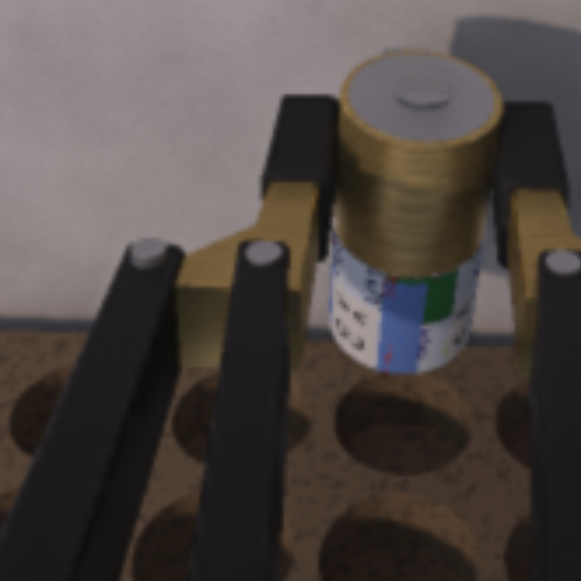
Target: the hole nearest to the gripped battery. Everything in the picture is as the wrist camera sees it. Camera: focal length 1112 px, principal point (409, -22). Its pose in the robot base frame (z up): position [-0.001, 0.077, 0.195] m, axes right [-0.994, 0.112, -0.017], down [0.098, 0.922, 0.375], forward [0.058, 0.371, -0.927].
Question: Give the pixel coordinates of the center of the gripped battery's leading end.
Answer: (400, 317)
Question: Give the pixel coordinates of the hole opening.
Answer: (403, 420)
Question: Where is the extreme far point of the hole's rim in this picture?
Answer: (404, 371)
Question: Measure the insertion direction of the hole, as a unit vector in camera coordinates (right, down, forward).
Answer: [-0.03, 0.93, 0.37]
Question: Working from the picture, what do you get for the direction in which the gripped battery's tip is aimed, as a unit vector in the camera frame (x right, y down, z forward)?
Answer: [-0.07, 0.86, 0.50]
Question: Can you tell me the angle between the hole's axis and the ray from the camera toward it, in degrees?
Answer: 46
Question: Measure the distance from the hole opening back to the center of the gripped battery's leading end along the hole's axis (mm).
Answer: 25.8
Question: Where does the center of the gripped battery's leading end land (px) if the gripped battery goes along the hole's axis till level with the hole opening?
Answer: (397, 427)
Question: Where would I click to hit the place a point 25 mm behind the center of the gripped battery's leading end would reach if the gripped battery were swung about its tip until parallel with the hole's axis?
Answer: (403, 200)
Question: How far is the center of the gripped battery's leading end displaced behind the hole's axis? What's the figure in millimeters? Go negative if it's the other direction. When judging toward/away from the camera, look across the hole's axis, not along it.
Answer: -1.7
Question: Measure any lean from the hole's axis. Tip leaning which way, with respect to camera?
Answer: Away from the camera.
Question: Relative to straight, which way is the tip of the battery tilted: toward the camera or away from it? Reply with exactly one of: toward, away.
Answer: away
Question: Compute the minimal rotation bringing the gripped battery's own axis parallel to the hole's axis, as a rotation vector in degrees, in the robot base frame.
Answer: [8, -1, 3]
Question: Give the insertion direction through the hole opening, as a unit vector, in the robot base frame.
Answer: [0.14, 0.99, 0.00]
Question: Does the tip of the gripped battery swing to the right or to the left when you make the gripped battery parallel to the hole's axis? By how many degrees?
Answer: 3° right
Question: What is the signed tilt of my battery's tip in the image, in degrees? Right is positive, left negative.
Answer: -3°
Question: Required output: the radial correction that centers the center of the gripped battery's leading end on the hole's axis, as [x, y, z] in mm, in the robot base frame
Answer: [-1.1, 0.2, -1.7]
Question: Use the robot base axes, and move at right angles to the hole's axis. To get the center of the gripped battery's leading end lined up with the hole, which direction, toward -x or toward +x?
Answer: -x
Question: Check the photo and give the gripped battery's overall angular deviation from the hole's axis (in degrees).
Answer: 8
